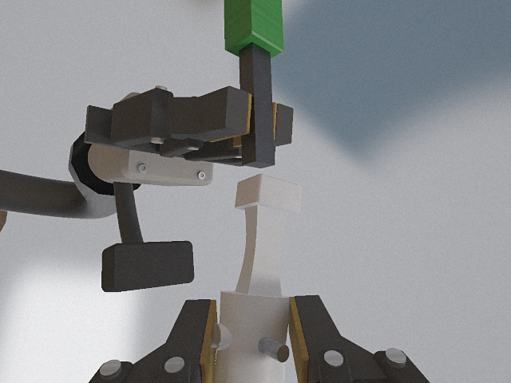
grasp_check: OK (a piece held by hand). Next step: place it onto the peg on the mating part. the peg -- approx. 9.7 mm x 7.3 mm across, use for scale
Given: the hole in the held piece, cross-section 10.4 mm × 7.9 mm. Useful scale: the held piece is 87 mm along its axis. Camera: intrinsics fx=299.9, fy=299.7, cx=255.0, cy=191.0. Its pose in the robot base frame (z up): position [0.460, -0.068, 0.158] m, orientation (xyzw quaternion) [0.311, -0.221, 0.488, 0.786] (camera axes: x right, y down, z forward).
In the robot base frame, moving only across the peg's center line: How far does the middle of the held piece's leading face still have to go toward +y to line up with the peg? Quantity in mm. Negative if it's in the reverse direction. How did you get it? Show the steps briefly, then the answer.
Move to the right ≈ -3.6 mm, along [0.46, 0.64, 0.62]
Move further from the camera ≈ -1.1 mm, along [-0.15, -0.63, 0.76]
y: -3.6 × 0.64 + -1.1 × -0.63 = -1.6 mm
Answer: -1.6
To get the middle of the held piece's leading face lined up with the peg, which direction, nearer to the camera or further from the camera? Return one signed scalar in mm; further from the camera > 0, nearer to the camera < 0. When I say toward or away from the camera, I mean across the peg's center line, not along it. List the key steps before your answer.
Leading end at [269, 184], peg at [258, 165]
Gap along the axis ≈ 6.9 mm
Pushed straight on, it lands at [268, 165]
Its miss has a component of 0.7 px further from the camera
Scale that way ≈ 0.6 px/mm
Offset = 0.7 / 0.6 = 1.2 mm
Answer: -1.2
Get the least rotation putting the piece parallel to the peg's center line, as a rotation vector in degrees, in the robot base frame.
[5, 10, -1]
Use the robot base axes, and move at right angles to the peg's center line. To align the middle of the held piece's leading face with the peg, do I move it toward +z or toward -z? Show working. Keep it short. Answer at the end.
Move to the right ≈ -3.6 mm, along [0.46, 0.64, 0.62]
Move further from the camera ≈ -1.1 mm, along [-0.15, -0.63, 0.76]
z: -3.6 × 0.62 + -1.1 × 0.76 = -3.1 mm
Answer: -z
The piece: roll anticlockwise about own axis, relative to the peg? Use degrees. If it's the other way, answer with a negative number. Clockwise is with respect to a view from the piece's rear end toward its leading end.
12
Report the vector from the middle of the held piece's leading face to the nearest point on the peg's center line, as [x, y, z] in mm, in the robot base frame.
[-1.5, -1.6, -3.0]
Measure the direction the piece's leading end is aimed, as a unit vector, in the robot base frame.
[0.90, -0.44, 0.00]
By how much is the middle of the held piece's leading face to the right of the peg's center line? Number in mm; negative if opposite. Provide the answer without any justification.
3.6
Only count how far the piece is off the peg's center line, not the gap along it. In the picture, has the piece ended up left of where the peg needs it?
No
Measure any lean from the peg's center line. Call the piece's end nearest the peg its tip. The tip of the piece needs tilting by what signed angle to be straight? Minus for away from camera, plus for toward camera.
+8°
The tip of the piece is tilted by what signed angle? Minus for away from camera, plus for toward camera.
-8°
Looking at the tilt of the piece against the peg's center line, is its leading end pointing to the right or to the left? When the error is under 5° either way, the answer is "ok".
right
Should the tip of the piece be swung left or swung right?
It should be swung left.
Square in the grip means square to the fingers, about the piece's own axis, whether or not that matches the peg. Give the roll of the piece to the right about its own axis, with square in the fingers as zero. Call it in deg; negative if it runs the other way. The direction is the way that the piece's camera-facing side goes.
32
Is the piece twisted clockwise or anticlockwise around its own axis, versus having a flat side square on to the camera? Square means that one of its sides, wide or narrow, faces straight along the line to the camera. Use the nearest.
clockwise
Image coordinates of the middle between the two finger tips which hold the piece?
[253, 315]
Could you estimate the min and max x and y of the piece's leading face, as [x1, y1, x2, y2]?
[236, 172, 303, 193]
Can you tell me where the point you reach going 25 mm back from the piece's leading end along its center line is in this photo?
[262, 254]
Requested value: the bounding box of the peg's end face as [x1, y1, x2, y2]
[241, 161, 275, 168]
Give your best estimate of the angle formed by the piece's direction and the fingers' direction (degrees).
59
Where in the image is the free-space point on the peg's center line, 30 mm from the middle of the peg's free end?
[261, 249]
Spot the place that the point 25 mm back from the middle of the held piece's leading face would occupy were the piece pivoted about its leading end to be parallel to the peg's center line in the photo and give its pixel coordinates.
[271, 254]
